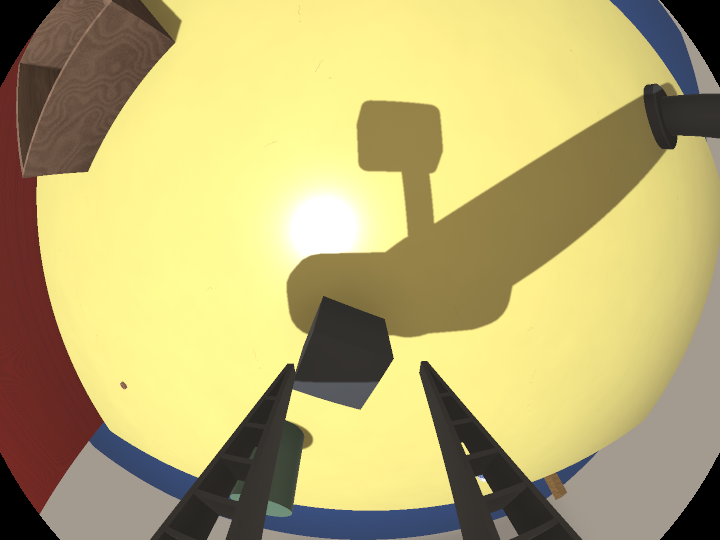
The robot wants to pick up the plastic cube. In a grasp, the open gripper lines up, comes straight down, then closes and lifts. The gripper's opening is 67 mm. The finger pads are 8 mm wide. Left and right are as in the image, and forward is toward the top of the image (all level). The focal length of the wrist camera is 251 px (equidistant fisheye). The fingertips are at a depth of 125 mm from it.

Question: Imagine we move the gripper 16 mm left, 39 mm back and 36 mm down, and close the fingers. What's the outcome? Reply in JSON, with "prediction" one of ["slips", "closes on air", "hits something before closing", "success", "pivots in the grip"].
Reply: {"prediction": "slips"}

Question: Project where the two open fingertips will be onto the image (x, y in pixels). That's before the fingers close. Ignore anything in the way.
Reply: (290, 376) and (381, 377)
